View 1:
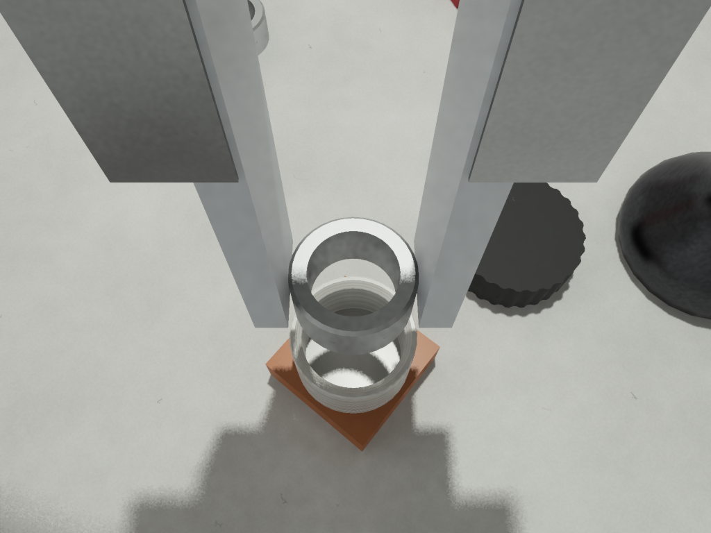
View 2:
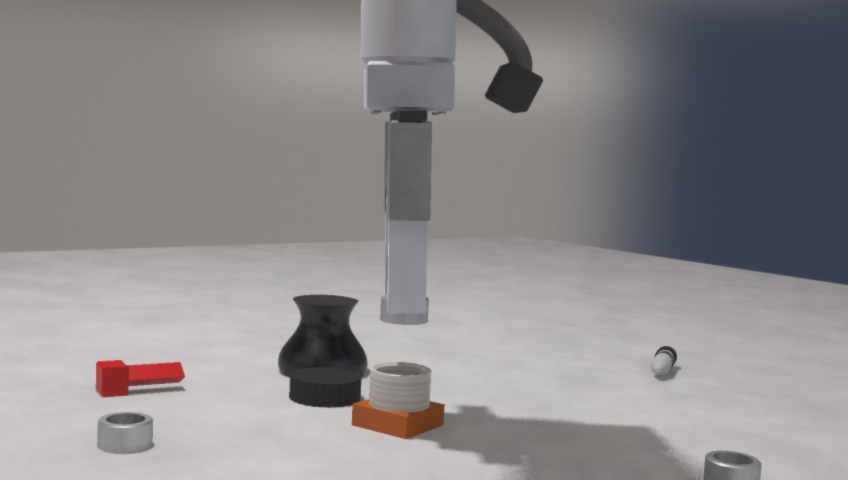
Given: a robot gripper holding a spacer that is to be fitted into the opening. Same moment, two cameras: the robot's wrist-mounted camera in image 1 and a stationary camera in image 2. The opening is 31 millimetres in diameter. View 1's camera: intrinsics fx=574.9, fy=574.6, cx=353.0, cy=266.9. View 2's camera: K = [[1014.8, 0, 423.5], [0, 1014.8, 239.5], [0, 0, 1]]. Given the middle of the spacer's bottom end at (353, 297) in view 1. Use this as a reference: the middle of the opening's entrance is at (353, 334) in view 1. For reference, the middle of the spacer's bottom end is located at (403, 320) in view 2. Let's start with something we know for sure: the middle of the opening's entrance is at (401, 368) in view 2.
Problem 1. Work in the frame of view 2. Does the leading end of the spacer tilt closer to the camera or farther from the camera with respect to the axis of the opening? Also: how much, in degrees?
0°
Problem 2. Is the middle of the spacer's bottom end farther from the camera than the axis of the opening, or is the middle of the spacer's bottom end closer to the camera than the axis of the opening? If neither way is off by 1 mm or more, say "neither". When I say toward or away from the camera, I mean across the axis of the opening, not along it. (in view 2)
neither
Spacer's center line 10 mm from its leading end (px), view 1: (353, 280)
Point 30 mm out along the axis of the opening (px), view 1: (353, 296)
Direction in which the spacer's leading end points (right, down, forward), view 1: [0.00, 0.42, 0.91]
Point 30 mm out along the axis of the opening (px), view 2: (403, 320)
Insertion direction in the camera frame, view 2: [-0.06, 0.99, 0.10]
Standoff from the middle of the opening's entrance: 30 mm
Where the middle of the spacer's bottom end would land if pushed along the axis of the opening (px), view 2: (401, 368)
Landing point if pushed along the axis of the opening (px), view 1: (353, 334)
